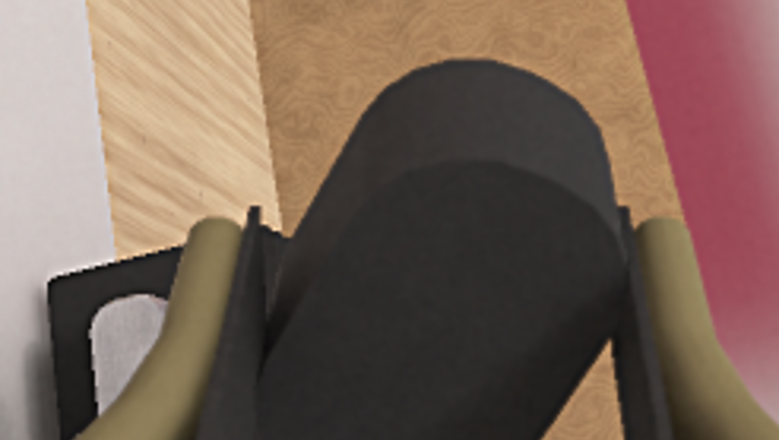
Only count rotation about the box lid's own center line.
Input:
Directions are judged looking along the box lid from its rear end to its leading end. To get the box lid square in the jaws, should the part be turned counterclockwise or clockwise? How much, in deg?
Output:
27.7° counterclockwise
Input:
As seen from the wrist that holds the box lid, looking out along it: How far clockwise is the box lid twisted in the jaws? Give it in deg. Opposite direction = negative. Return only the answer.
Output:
27.7
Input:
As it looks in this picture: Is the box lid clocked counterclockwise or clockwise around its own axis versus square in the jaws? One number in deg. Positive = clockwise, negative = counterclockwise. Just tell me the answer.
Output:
27.7
